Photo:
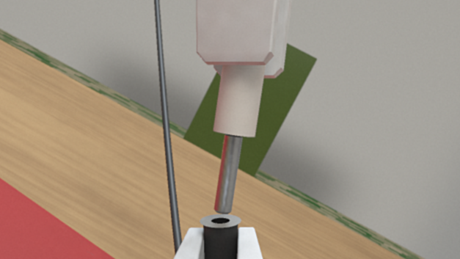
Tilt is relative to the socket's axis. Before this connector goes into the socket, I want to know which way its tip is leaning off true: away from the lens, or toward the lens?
Toward the lens
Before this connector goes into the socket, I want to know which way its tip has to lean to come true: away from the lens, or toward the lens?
Away from the lens
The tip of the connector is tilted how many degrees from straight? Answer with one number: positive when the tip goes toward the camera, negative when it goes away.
+6°
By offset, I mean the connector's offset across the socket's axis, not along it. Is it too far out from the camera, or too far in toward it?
Too far in toward the camera, 2.0 mm.
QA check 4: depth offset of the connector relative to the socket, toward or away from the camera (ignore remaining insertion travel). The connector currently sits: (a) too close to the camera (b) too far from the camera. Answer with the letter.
a
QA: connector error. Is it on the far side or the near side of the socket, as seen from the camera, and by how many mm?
Near side, 2.0 mm
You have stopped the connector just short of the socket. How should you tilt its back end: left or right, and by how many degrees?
Left, 10°
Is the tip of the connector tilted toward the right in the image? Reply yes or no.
no
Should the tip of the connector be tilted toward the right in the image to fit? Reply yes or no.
yes
